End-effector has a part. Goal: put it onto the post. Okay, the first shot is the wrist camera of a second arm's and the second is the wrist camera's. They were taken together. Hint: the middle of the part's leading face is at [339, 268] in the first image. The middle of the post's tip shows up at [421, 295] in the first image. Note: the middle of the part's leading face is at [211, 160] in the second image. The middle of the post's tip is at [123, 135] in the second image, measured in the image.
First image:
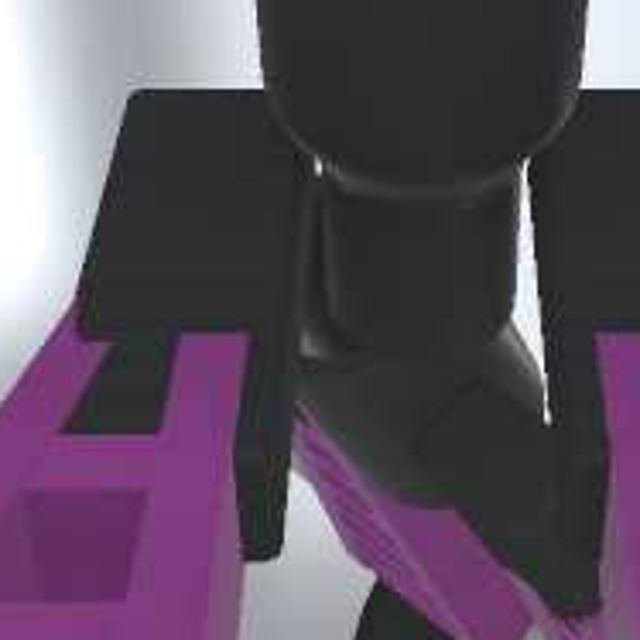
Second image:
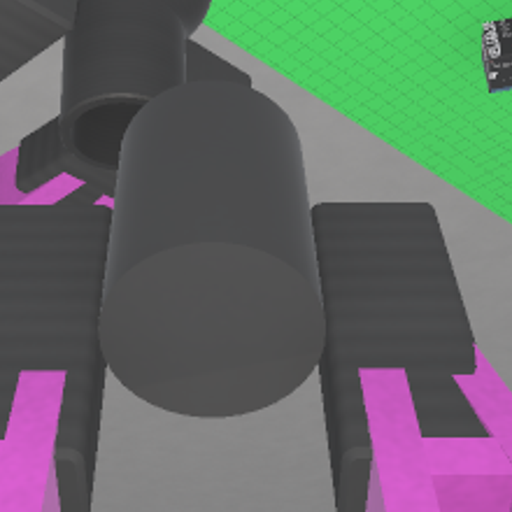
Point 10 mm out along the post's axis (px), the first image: [421, 400]
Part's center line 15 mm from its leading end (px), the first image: [407, 360]
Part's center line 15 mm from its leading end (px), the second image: [211, 258]
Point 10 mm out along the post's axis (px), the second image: [122, 228]
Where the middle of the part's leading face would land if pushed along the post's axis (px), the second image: [210, 131]
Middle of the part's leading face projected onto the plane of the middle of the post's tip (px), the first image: [338, 231]
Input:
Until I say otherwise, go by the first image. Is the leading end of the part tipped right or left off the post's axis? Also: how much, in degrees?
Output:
18° left
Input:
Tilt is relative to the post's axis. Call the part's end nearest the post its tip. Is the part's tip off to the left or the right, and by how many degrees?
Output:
The left, 18°
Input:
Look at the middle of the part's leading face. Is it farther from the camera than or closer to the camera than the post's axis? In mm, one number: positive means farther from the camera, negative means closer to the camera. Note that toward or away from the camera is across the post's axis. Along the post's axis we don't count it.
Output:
6.0
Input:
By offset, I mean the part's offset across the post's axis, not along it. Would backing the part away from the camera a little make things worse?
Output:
Yes
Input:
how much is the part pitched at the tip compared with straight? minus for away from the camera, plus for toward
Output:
+16°
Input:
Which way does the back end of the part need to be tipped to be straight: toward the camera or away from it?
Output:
The back end needs to be tipped toward the camera.
